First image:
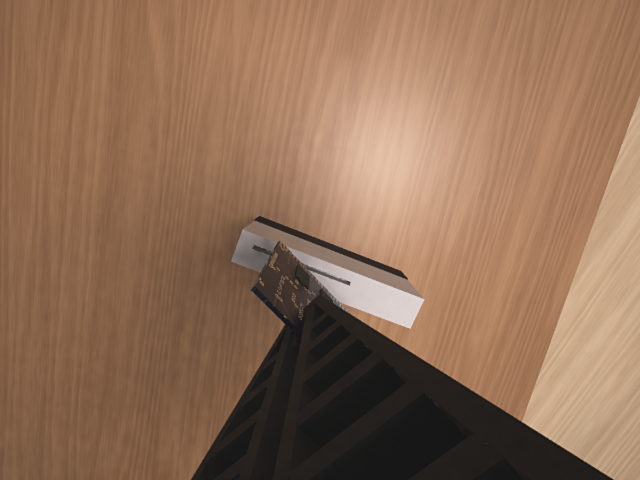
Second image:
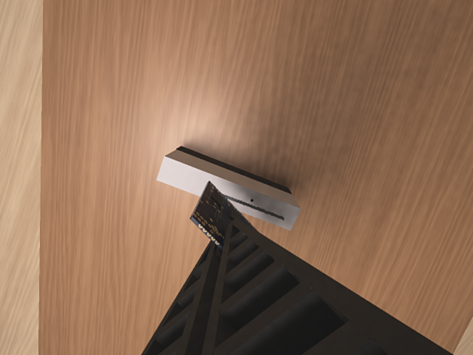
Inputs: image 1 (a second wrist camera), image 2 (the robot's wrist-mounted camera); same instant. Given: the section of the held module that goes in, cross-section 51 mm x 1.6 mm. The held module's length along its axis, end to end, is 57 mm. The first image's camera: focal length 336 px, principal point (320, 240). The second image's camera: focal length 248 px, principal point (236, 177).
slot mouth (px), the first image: (302, 265)
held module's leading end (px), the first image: (318, 282)
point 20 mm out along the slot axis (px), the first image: (300, 277)
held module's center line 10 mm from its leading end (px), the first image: (318, 291)
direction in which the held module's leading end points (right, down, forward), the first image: [0.00, -0.22, 0.98]
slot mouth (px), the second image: (249, 205)
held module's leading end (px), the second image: (237, 211)
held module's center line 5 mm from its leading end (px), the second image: (237, 214)
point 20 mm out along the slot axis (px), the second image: (251, 217)
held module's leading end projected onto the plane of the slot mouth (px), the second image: (237, 201)
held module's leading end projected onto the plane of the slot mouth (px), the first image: (318, 271)

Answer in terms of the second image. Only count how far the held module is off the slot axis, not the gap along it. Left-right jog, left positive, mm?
-7.8 mm

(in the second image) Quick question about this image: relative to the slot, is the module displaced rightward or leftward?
It's displaced leftward.

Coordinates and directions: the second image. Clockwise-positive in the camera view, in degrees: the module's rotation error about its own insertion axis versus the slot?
26°

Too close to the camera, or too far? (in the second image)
Too close.

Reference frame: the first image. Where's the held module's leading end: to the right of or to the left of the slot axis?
right

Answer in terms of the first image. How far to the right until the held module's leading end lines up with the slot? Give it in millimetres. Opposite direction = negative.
-8.2
